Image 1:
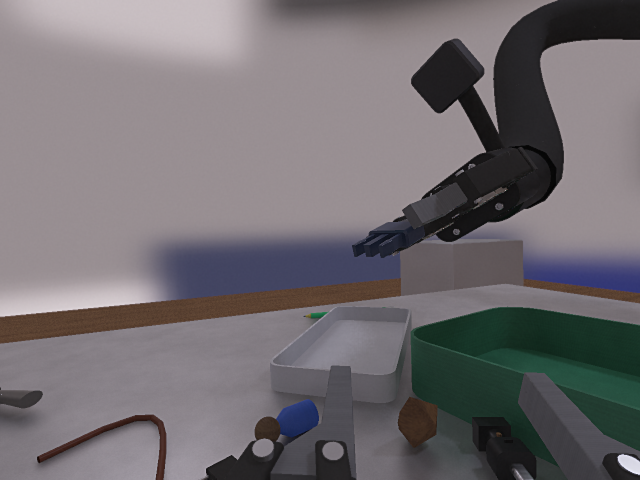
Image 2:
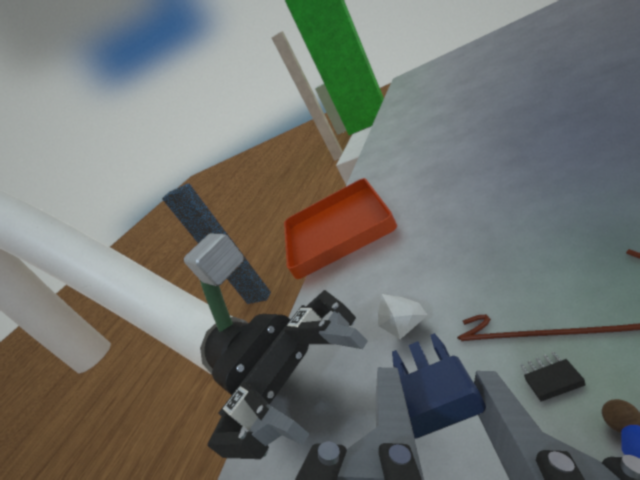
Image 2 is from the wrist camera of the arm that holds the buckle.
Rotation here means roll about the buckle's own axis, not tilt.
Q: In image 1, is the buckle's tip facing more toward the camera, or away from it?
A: Toward
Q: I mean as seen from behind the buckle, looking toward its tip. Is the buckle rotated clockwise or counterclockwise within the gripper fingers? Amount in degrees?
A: 28 degrees counterclockwise
